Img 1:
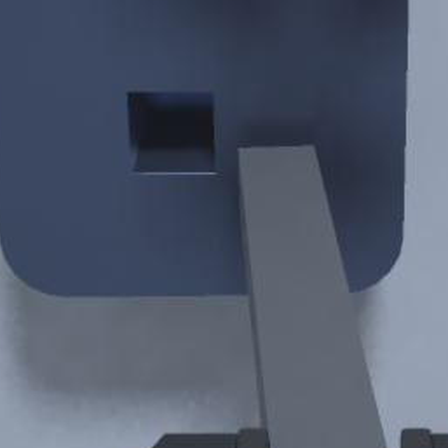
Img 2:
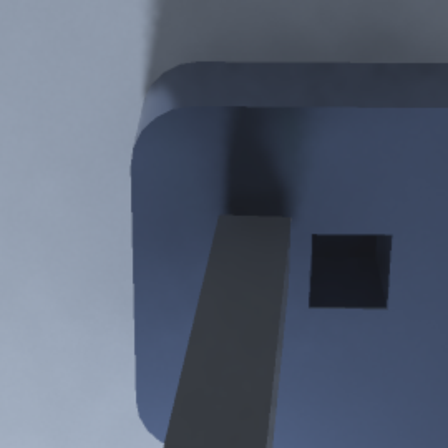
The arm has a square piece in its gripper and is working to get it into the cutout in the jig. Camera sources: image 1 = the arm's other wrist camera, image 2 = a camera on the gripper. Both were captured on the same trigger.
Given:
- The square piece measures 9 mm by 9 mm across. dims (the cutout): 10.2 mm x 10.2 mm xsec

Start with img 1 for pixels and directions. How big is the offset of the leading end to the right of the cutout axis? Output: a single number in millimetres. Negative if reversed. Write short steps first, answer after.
Leading end at [276, 182], cutout at [171, 133]
Gap along the axis ≈ 4.3 mm
Pushed straight in, it lands at [277, 169]
Its miss has a component of 108.8 px to the right
Scale that way ≈ 8.28 px/mm
Offset = 108.8 / 8.28 = 13.1 mm
=> 13.1
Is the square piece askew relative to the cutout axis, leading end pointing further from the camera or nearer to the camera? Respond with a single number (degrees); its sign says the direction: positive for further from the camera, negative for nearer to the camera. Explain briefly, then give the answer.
If it were straight, the square piece would be seen about 22° from end-on
It's seen about 22° from end-on
Its back end leans 22 - 22 = 0°
=> 0
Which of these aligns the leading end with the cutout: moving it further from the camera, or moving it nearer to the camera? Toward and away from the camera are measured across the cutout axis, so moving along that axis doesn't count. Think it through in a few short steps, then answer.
Img 1: leading end at [276, 182], cutout at [171, 133]
Img 2: leading end at [254, 249], cutout at [350, 271]
Let g be the gap along the axis, d the offset away from img 1's camera, and s the offset to the right in img 1
s ≈ 13.1 mm
In img 1 it looks 2.8 mm out along the axis: 0.35 g + 0.93 d - 0.1 s = 2.8
In img 2 it looks -5.0 mm out along the axis: 0.39 g - 0.86 d - 0.32 s = -5.0
Solving: g = 4.2 mm, d = 2.8 mm
=> Nearer
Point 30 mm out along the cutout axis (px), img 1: [150, 233]
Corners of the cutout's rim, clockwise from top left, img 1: [126, 93], [212, 92], [215, 172], [131, 173]
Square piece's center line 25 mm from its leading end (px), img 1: [291, 270]
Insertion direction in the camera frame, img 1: [-0.03, -0.45, 0.89]
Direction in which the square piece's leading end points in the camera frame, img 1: [-0.10, -0.44, 0.89]
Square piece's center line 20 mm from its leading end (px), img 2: [243, 315]
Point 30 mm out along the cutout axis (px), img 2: [369, 377]
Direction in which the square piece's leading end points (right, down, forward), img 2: [0.10, -0.45, 0.89]
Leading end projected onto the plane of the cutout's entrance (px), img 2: [253, 237]
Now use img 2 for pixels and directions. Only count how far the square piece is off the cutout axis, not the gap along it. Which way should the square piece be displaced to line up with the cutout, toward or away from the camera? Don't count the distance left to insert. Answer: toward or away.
away
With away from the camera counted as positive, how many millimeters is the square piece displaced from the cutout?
-6.3 mm
